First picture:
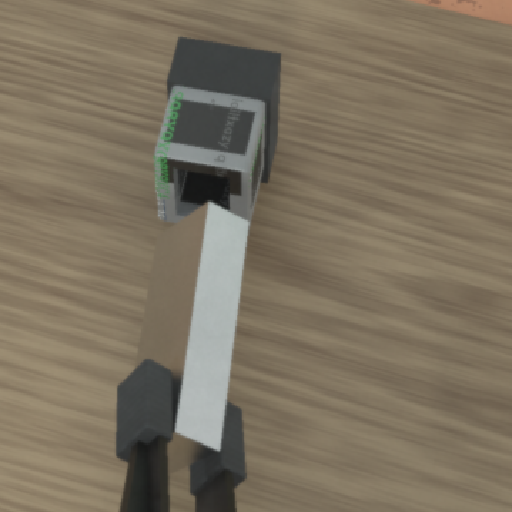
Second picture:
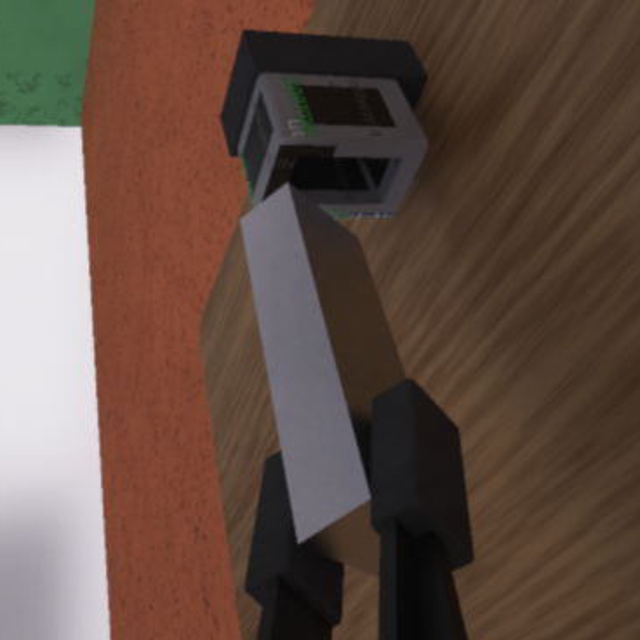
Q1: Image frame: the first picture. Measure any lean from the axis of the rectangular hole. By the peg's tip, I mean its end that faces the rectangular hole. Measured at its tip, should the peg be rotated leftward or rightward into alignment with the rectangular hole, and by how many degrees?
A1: Rightward, 5°
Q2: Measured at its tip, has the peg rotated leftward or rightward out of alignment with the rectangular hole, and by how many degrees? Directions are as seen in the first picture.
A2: Leftward, 5°
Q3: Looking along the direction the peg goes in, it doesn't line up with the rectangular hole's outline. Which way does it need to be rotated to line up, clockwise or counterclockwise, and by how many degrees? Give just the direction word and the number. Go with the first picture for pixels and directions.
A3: counterclockwise 36
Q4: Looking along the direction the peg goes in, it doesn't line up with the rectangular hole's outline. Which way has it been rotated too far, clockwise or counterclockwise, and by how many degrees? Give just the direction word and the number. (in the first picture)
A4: clockwise 36
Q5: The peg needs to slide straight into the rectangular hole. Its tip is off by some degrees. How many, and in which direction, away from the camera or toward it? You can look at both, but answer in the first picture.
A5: 5 degrees, away from the camera.
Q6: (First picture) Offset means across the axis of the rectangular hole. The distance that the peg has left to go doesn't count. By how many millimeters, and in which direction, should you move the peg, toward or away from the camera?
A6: 18.4 mm away from the camera
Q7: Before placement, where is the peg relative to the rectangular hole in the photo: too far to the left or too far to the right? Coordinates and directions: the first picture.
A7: It's too far to the right.
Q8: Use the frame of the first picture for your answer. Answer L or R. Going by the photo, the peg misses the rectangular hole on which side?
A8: R
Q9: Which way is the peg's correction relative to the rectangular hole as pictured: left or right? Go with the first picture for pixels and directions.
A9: Left
